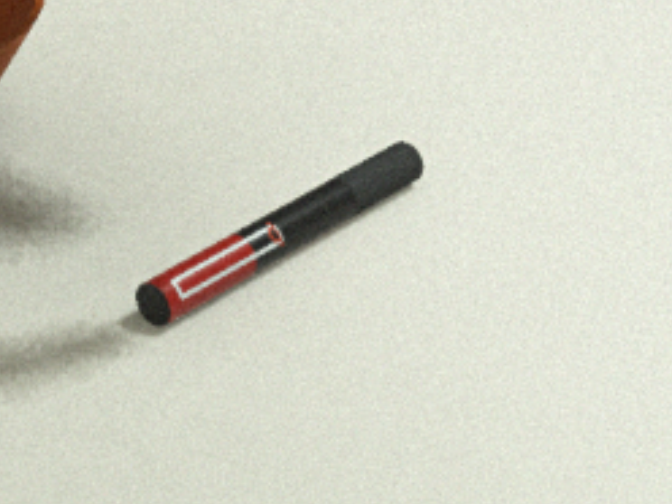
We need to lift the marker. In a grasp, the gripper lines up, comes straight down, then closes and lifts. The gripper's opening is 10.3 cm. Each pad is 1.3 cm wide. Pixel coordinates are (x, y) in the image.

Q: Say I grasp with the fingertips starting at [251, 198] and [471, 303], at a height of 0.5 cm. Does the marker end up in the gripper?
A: Yes.
